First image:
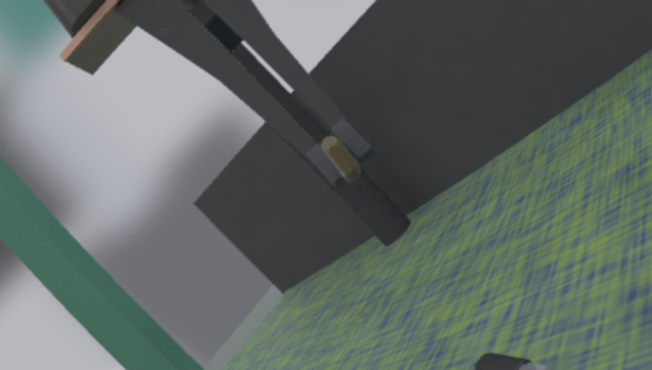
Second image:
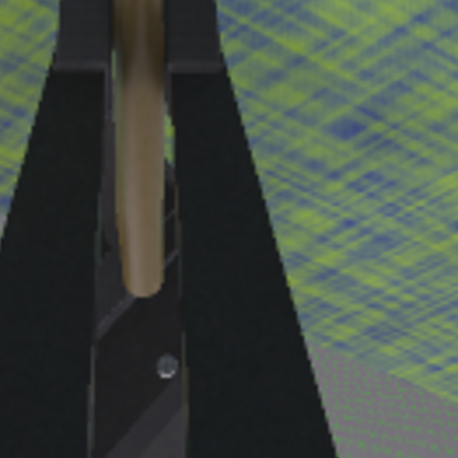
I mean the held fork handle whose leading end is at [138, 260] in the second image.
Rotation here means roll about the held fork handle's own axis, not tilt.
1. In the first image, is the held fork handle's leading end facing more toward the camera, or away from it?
Toward
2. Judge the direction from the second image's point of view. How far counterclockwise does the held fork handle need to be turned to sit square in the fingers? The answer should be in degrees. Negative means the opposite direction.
-7
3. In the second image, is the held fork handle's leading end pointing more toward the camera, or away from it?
Away
